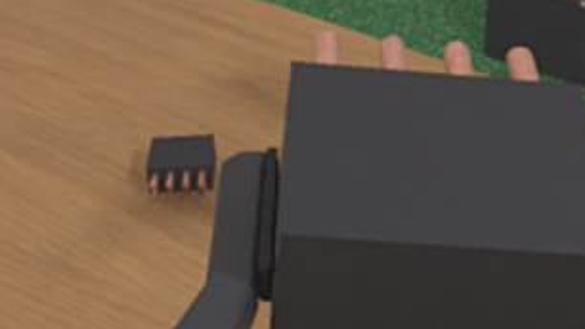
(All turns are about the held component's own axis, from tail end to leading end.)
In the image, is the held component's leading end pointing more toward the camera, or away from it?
Away
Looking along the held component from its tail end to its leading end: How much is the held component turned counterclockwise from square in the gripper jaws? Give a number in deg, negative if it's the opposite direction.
-7
